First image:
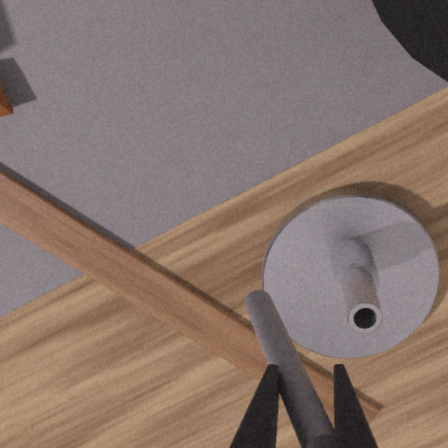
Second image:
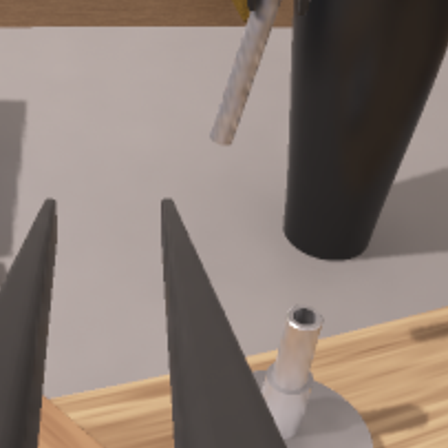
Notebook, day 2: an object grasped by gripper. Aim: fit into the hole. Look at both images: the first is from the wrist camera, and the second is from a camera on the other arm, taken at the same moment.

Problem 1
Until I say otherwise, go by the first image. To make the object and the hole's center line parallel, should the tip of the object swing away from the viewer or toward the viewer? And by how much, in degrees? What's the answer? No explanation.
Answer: toward, 2 degrees

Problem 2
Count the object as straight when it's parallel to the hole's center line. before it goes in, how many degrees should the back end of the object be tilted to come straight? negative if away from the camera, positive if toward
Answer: -2°

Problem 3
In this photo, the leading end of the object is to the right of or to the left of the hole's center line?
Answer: left

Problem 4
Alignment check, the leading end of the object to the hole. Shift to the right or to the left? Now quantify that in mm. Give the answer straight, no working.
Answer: right, 28.3 mm

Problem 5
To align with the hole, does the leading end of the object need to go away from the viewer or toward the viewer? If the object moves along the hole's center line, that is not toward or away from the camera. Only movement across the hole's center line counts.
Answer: away

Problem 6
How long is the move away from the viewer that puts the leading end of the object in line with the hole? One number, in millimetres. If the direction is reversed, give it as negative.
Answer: 28.3
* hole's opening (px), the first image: [365, 318]
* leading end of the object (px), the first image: [258, 302]
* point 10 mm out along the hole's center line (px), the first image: [368, 333]
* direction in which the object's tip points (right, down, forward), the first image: [-0.25, -0.38, 0.89]
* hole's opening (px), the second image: [305, 316]
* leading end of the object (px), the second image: [221, 138]
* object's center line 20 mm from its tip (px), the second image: [241, 78]
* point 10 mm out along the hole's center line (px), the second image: [311, 291]
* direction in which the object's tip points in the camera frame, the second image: [-0.25, 0.83, 0.51]
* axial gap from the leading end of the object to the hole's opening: 40.2 mm
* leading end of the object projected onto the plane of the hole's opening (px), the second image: [205, 248]
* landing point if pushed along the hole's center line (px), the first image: [259, 242]
